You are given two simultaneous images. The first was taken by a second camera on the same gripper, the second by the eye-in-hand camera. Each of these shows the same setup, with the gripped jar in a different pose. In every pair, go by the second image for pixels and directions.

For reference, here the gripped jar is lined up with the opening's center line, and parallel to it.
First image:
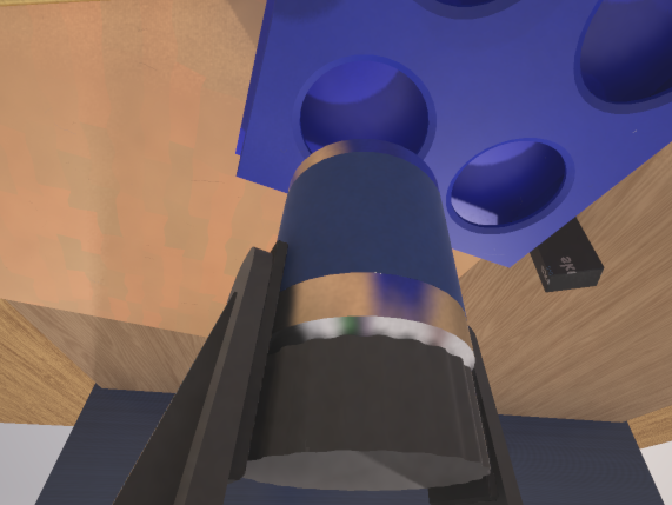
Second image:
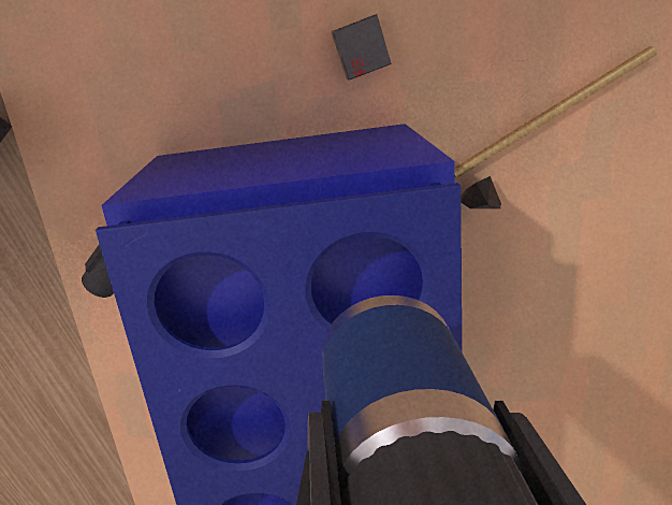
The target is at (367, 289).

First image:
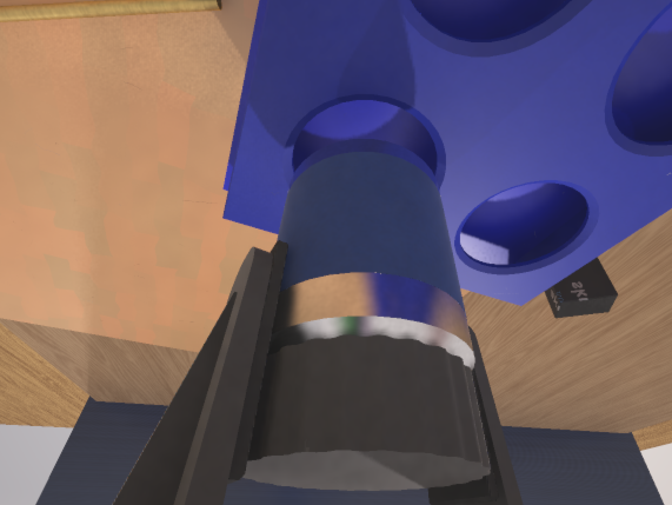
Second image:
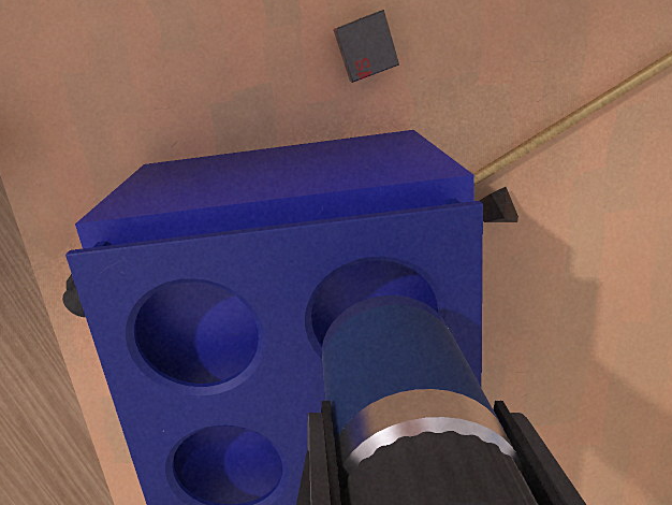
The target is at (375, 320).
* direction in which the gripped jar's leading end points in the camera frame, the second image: [0.00, -0.32, 0.95]

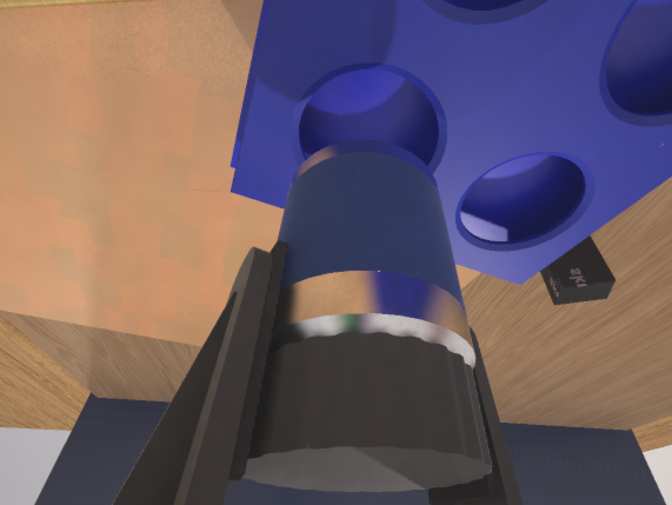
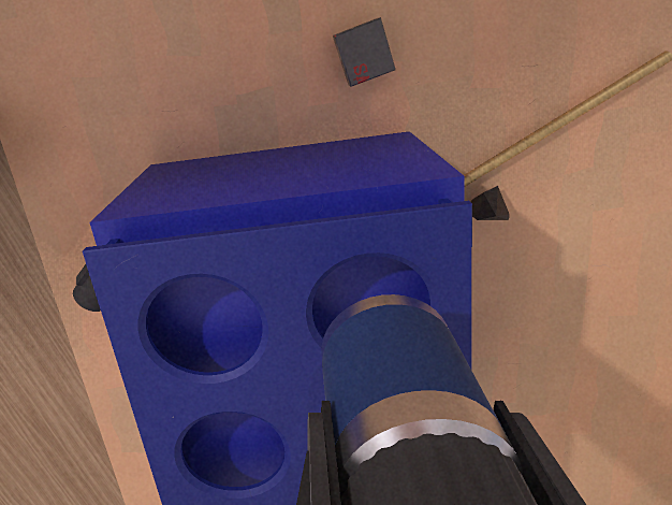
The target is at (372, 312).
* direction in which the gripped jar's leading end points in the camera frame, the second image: [-0.01, -0.34, 0.94]

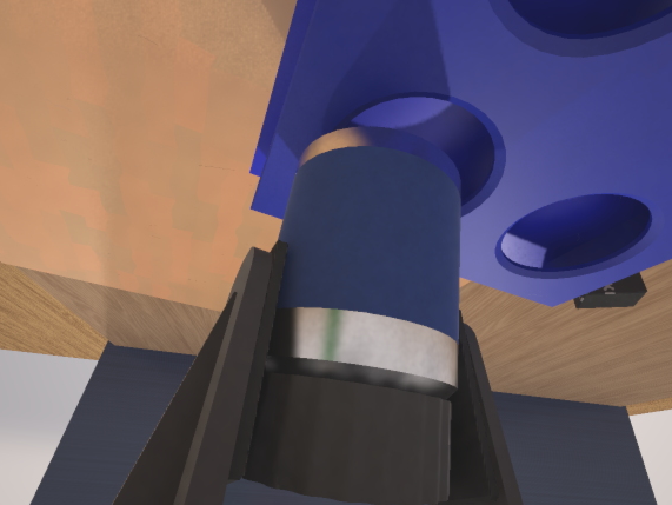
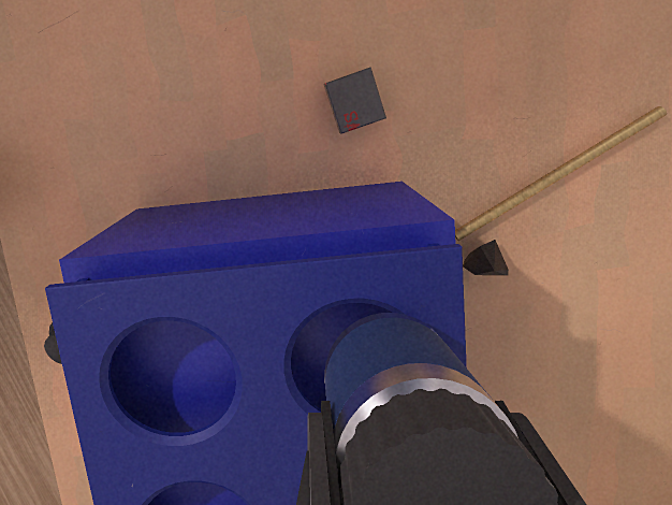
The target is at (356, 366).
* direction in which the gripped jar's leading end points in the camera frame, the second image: [0.03, -0.04, 1.00]

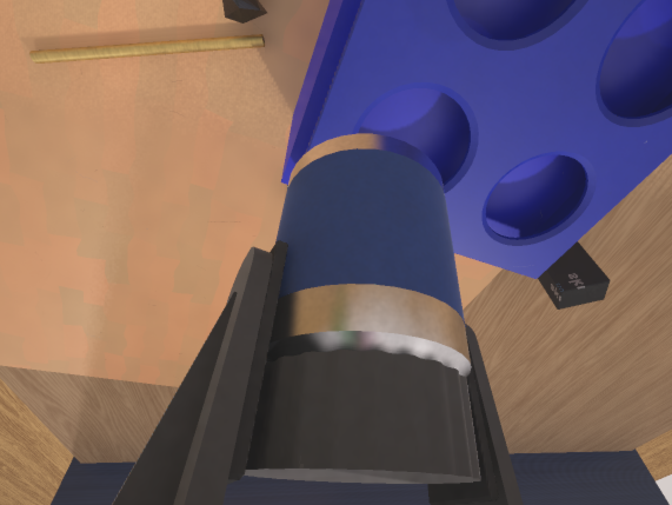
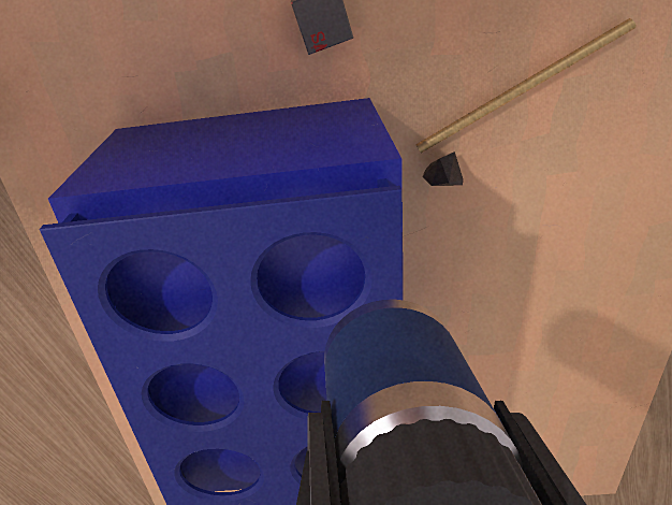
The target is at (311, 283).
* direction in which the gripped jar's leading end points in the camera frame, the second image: [0.02, -0.25, 0.97]
